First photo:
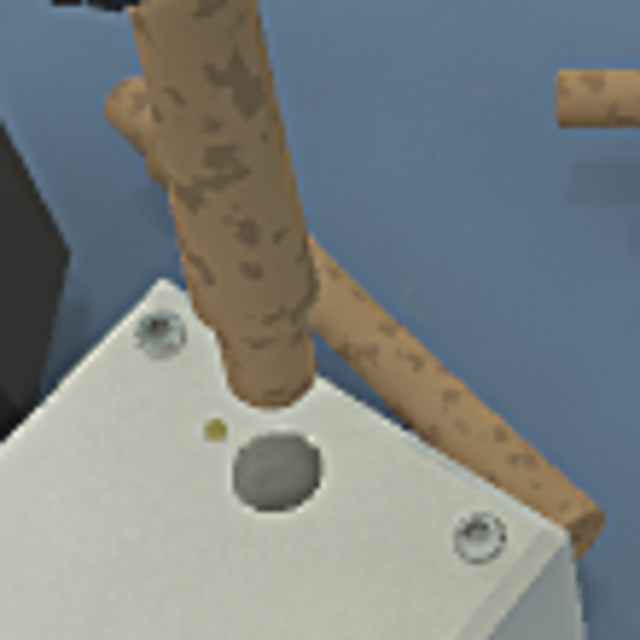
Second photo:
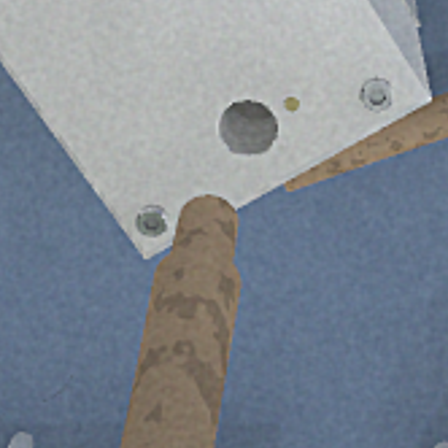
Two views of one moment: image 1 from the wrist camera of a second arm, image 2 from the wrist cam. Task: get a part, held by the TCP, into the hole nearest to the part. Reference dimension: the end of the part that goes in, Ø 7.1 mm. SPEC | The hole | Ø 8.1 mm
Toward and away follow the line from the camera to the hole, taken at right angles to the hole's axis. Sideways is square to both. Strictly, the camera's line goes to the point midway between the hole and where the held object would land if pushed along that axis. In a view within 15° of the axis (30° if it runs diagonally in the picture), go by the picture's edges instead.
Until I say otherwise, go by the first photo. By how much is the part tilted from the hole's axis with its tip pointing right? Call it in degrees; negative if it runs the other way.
-6

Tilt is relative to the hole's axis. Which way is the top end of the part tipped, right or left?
It's tipped right.

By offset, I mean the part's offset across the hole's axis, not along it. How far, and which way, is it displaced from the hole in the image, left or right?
3 mm right

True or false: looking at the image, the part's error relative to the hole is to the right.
True

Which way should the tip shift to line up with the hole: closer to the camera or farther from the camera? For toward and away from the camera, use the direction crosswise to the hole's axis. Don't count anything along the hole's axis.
farther
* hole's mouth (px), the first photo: [277, 471]
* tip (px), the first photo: [272, 374]
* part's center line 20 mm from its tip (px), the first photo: [236, 207]
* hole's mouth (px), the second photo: [248, 128]
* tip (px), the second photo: [208, 219]
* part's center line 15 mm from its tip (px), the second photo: [192, 310]
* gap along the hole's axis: 18 mm
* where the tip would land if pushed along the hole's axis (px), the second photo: [228, 146]
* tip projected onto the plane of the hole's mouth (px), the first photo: [316, 484]

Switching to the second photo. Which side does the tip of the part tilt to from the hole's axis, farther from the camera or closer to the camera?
closer
